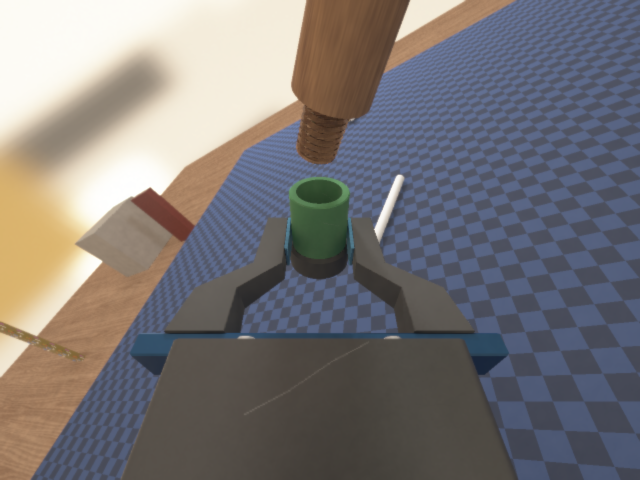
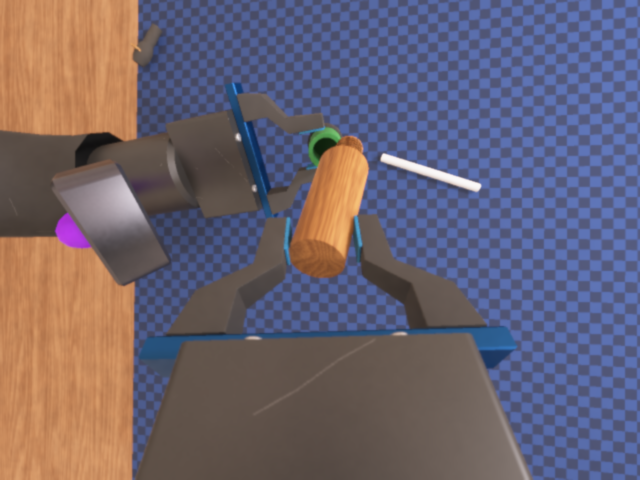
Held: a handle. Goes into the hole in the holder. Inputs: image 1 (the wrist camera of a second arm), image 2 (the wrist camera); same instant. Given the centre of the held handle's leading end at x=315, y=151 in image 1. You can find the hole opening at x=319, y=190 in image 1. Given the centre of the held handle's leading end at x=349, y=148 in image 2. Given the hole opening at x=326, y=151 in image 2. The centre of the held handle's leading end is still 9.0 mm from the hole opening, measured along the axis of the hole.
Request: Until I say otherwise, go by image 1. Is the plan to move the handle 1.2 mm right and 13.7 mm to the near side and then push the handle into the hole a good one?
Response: Not yet. Swing the handle's rear end 13° left and 15° to the far side, pivoting on its tip. Then make that move, and slide it straight in.
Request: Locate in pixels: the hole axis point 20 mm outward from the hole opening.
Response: x=319, y=135
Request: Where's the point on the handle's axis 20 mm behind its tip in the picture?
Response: x=329, y=101
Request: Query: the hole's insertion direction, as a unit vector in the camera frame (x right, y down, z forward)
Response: [0.00, 0.76, 0.64]
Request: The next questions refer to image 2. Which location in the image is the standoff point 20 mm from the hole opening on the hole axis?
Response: x=326, y=159
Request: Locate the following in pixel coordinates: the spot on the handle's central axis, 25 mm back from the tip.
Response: x=342, y=171
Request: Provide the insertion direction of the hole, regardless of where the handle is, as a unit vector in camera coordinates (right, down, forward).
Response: [0.01, -0.48, 0.87]
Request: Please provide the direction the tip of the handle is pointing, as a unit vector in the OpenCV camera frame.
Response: [0.22, -0.69, 0.69]
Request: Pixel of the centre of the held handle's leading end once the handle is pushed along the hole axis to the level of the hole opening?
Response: x=348, y=145
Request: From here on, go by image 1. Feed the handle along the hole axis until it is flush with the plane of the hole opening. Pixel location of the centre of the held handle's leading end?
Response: x=316, y=172
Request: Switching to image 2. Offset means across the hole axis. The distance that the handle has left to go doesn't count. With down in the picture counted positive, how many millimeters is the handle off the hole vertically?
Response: -3.8 mm
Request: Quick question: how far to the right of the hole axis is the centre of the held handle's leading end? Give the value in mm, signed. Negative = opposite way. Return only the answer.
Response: 13.3
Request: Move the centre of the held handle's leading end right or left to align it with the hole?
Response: Left
